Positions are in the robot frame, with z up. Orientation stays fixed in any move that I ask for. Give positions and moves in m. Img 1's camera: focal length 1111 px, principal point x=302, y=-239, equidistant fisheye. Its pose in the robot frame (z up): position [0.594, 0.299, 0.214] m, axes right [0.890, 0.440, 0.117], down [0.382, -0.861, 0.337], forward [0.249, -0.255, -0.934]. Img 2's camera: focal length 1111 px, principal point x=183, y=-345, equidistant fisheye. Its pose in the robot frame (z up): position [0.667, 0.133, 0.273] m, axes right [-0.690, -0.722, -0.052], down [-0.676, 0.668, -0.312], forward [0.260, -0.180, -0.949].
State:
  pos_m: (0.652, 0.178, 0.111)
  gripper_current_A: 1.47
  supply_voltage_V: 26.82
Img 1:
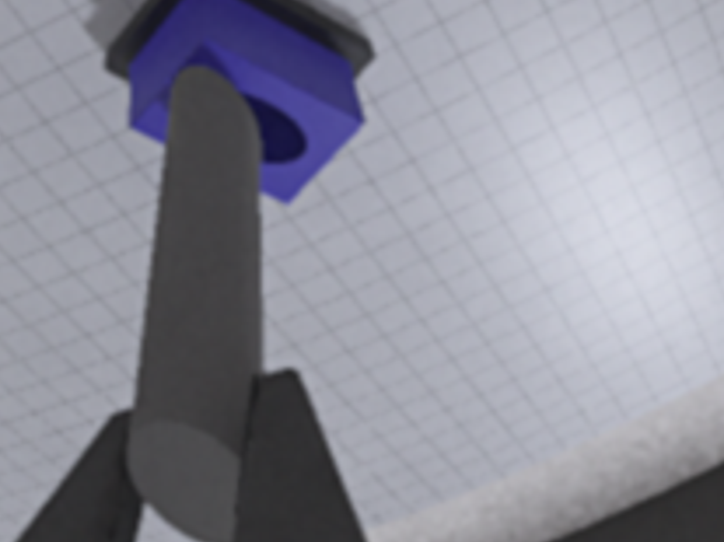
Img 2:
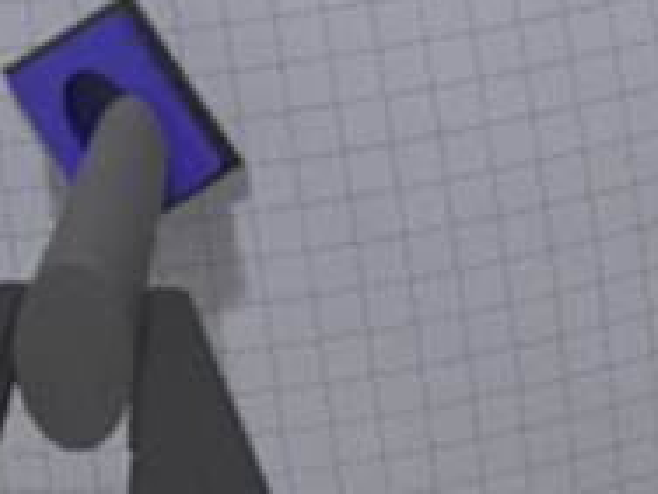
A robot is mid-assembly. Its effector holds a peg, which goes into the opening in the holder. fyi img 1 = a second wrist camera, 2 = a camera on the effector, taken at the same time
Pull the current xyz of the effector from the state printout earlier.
(0.652, 0.178, 0.111)

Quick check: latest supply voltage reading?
26.82 V

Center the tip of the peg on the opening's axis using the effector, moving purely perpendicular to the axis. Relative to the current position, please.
(0.008, -0.001, 0.000)
